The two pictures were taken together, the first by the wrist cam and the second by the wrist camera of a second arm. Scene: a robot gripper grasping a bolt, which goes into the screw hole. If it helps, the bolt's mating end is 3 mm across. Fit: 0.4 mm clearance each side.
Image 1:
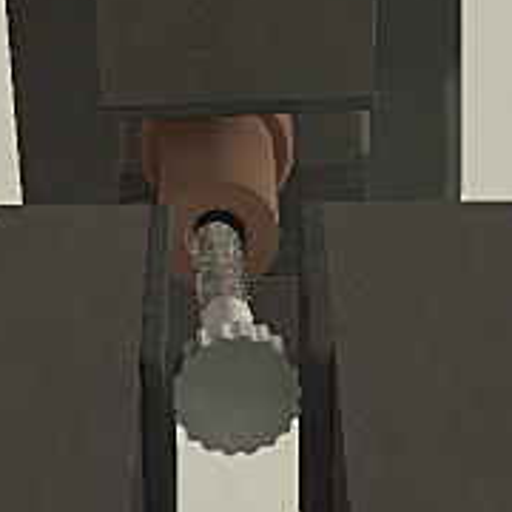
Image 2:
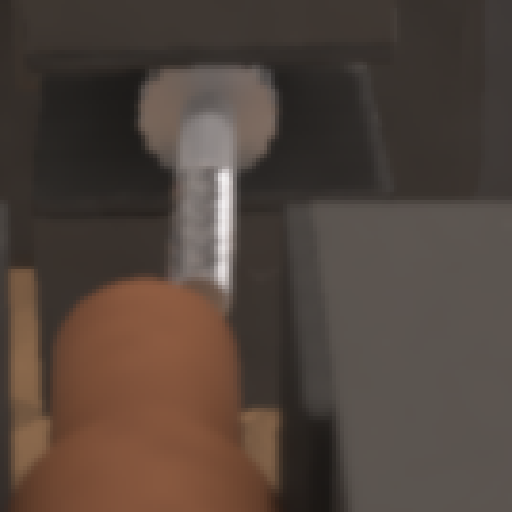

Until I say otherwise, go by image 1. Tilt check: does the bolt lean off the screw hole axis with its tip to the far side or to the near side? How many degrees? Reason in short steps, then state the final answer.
If it were straight, the bolt would be seen about 24° from end-on
It's seen about 22° from end-on
Its back end leans 24 - 22 = 2° to the near side, so its tip points to the far side
Answer: Far side, 2 deg
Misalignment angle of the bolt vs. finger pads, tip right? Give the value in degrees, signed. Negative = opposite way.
-3
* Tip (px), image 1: [216, 243]
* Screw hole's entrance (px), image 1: [218, 237]
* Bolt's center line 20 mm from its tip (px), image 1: [234, 380]
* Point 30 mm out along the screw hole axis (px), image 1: [221, 467]
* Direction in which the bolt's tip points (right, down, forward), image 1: [-0.08, -0.33, 0.94]
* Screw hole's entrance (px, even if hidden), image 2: [145, 363]
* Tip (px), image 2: [198, 301]
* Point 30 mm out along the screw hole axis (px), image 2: [146, 106]
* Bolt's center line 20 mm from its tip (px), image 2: [208, 117]
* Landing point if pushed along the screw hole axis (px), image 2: [200, 364]
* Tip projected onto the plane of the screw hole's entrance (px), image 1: [215, 203]
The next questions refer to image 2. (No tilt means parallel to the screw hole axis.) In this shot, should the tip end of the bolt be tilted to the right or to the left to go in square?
It should be tilted to the right.
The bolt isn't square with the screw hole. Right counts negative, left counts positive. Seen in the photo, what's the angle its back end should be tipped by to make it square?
2°
